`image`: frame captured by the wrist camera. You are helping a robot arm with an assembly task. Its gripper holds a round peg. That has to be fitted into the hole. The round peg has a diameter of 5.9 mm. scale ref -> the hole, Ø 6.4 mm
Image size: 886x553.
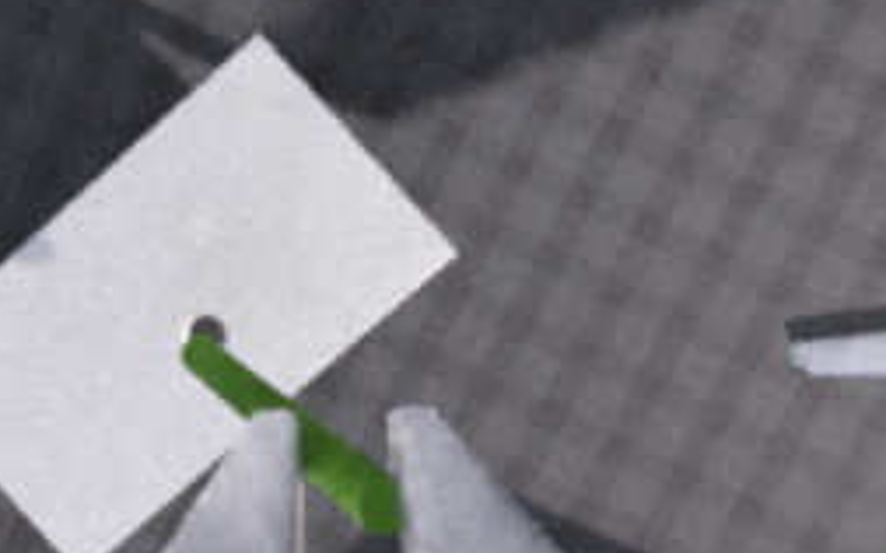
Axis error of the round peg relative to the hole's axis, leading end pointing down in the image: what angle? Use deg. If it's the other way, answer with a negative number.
1
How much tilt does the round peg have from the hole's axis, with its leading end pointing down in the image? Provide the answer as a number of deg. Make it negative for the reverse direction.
1
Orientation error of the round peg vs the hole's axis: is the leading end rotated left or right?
left
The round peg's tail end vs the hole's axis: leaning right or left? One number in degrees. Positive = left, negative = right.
-19
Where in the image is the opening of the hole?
(205, 336)
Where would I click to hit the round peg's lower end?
(198, 354)
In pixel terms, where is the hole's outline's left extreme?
(185, 335)
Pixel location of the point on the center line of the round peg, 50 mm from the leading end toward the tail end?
(310, 445)
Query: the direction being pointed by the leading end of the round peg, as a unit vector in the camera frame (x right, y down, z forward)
[-0.23, -0.06, 0.97]
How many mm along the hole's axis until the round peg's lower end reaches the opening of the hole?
Unclear when looking along the axis: roughly 9 to 34 mm. A look from the side would settle it.
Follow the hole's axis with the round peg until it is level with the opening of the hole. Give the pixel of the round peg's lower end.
(205, 331)
